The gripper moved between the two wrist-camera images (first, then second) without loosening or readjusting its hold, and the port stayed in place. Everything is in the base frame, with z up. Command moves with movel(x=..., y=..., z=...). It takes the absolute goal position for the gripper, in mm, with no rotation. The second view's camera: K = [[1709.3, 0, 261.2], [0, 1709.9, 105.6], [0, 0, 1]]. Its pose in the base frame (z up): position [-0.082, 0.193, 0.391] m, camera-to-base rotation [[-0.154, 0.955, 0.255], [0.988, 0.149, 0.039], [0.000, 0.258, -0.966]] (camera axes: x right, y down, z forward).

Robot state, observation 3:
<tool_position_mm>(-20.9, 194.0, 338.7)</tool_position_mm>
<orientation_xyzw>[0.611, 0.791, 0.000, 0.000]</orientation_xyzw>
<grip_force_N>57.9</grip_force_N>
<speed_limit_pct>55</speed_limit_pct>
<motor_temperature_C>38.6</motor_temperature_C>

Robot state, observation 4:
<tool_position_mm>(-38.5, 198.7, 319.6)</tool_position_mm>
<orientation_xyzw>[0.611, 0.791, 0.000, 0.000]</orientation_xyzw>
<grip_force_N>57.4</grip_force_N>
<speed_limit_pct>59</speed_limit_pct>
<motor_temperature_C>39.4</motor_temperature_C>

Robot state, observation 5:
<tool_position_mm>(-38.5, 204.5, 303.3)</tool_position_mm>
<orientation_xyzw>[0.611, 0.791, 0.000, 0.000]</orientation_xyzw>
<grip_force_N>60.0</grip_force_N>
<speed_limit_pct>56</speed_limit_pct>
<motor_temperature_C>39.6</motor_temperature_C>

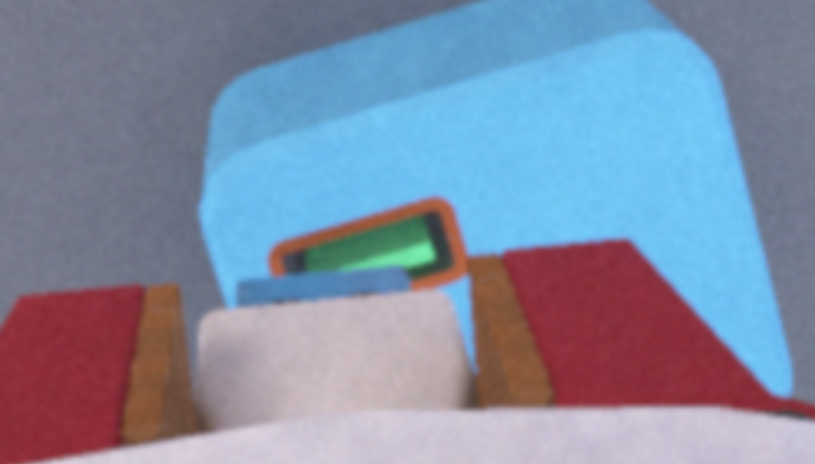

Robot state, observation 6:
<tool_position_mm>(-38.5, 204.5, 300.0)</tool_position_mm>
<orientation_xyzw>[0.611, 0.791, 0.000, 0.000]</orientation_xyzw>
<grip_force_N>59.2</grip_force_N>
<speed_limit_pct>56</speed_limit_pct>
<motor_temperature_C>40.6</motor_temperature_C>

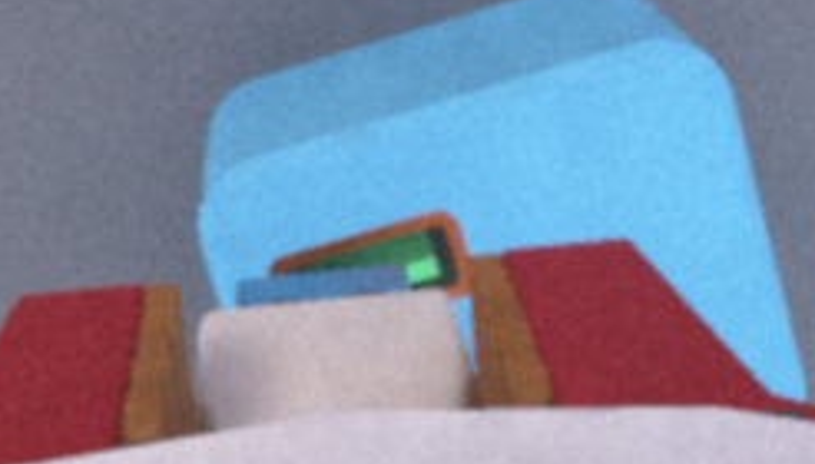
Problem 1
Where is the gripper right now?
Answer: (-38.5, 204.5, 300.0)
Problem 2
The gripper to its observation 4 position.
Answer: movel(x=-38.5, y=198.7, z=319.6)
